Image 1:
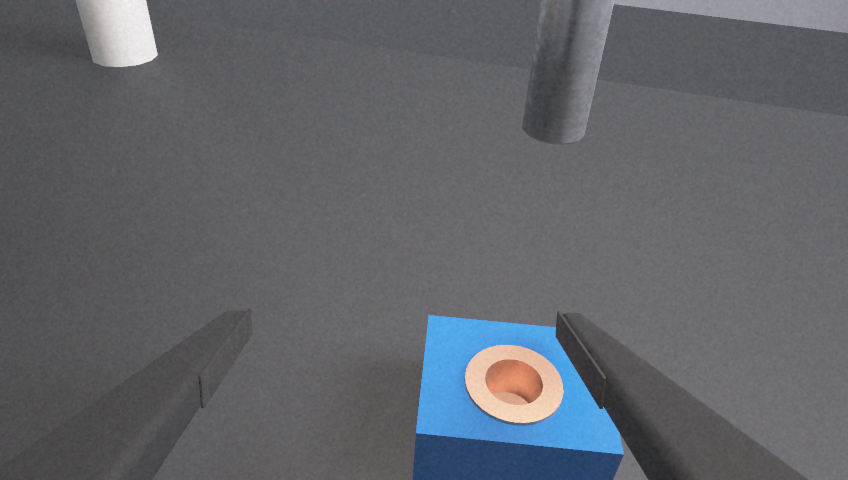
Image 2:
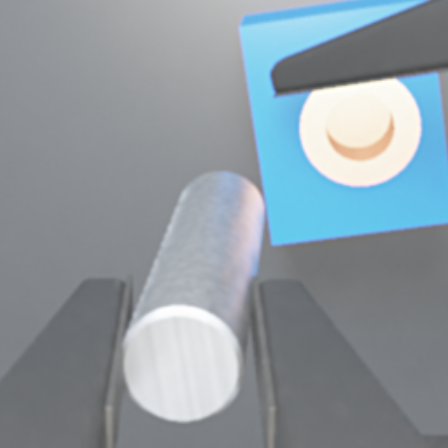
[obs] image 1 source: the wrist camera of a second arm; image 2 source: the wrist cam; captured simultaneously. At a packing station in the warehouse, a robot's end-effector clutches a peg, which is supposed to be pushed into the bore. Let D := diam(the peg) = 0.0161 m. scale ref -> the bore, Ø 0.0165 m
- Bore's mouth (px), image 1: x=513, y=381
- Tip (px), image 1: x=552, y=131
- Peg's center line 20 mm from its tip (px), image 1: x=566, y=55
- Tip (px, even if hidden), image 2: x=221, y=212
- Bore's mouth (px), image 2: x=360, y=127
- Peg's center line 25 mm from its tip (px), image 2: x=209, y=256
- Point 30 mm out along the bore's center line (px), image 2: x=367, y=157
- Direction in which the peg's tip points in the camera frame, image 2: [0.07, -0.22, 0.97]
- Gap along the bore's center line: 65 mm
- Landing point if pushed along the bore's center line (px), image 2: x=238, y=136
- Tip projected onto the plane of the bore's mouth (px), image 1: x=516, y=312
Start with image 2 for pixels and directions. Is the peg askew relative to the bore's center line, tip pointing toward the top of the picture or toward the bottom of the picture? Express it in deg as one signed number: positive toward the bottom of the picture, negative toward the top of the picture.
-1
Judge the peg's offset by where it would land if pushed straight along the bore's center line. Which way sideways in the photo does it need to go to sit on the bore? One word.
right
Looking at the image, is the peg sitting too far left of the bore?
Yes
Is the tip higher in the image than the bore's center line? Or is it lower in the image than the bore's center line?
Lower
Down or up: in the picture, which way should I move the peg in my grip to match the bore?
up
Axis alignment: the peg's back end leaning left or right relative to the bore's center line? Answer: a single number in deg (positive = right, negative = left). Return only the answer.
-1
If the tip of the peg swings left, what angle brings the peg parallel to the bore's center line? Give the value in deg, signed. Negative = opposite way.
+1
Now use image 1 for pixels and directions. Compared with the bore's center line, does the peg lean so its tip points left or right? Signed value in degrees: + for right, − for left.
+1
